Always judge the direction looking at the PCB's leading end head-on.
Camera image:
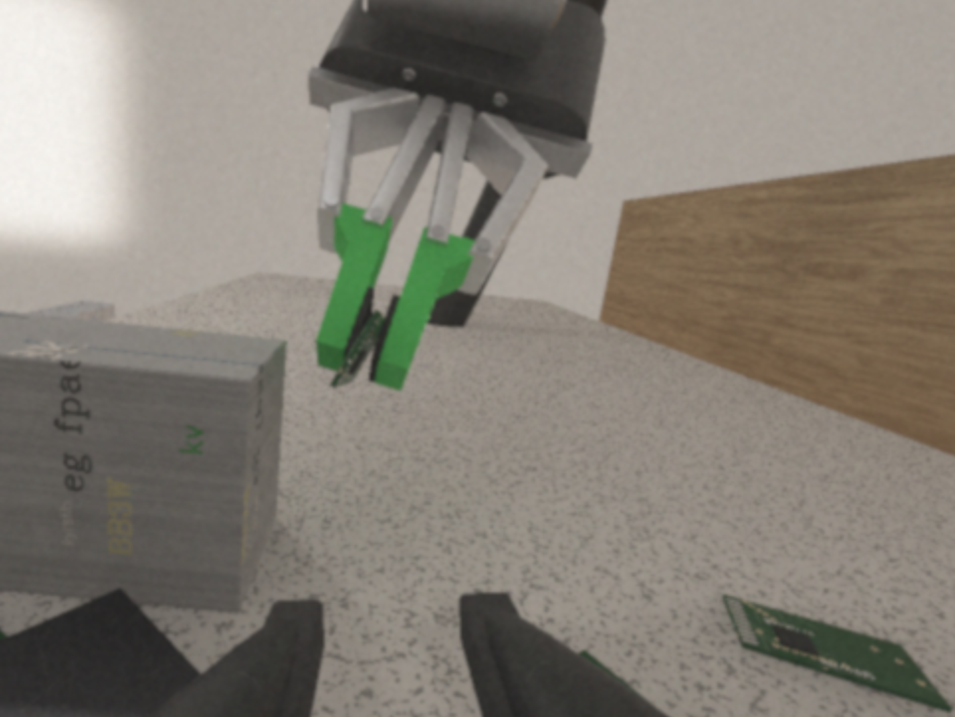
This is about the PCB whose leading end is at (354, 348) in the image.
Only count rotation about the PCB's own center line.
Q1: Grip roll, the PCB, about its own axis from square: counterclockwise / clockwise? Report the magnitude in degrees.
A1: Clockwise, 15°
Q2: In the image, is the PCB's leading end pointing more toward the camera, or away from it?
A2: Toward
